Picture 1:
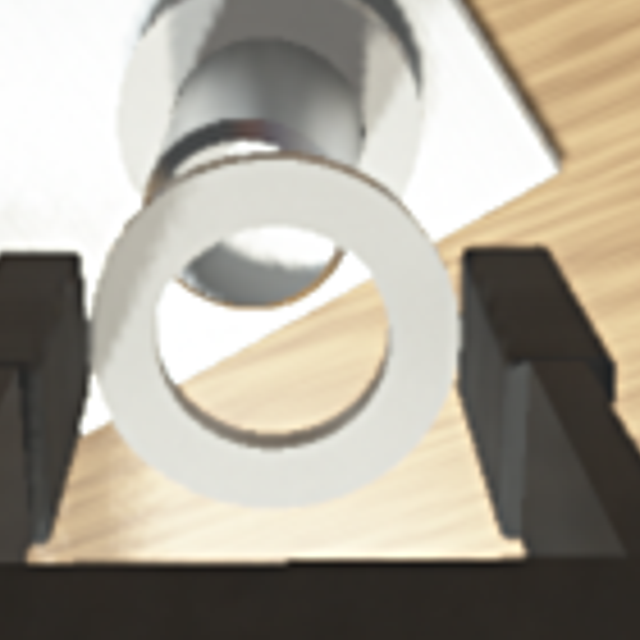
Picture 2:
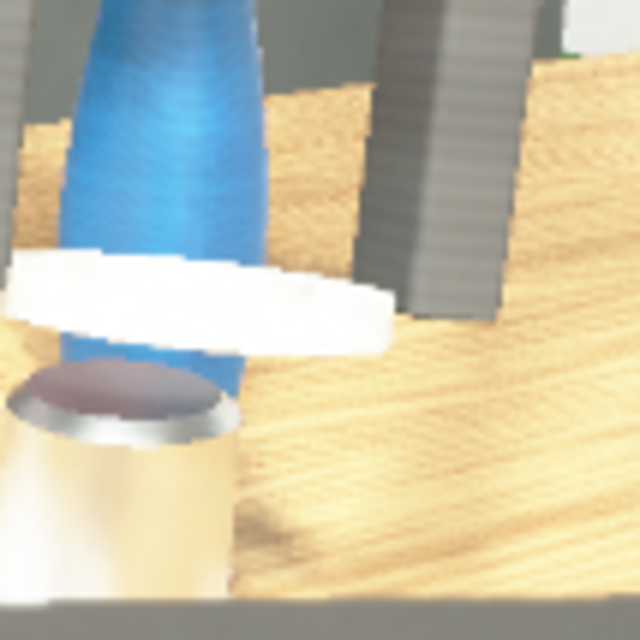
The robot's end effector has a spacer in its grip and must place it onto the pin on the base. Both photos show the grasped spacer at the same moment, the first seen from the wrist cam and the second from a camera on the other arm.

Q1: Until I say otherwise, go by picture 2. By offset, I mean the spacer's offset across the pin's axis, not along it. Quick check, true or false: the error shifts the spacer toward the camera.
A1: True

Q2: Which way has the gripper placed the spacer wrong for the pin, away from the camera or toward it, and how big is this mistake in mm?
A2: Toward the camera, 6.1 mm.

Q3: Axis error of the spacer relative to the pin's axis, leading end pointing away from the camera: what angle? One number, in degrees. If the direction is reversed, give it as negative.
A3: -9.7

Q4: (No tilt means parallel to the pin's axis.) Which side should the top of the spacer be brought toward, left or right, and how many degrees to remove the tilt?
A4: Left, 2.2°

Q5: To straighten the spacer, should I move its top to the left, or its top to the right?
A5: Top to the left
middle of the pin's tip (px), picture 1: (245, 226)
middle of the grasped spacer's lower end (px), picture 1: (273, 327)
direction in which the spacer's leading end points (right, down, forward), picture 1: [0.00, -0.36, 0.93]
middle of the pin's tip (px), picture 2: (123, 388)
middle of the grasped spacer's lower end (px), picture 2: (184, 324)
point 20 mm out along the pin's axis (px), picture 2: (135, 198)
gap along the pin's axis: 9.1 mm
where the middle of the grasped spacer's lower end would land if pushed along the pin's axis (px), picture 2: (178, 411)
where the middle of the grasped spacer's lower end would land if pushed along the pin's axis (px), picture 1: (279, 288)
